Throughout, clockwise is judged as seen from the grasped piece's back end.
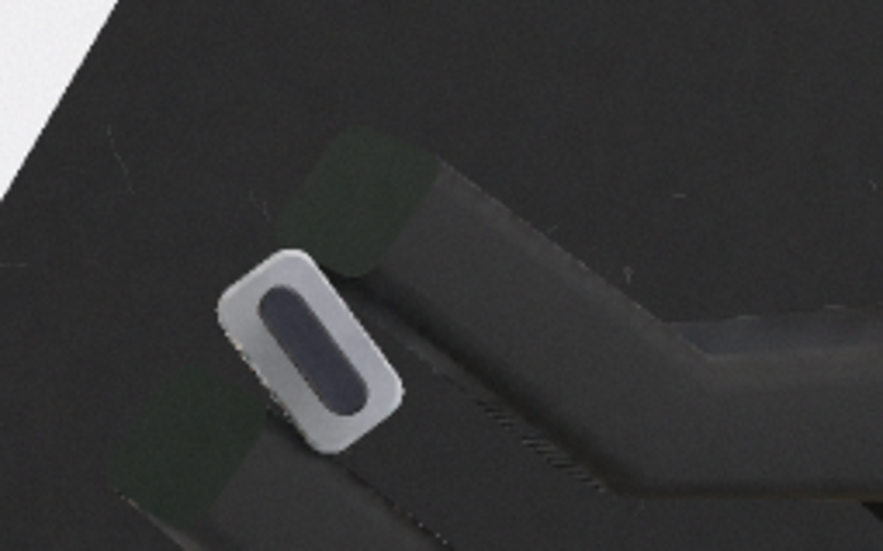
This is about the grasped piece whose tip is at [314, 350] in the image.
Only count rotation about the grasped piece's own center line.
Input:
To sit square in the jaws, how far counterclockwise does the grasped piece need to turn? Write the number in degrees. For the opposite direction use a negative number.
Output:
-19
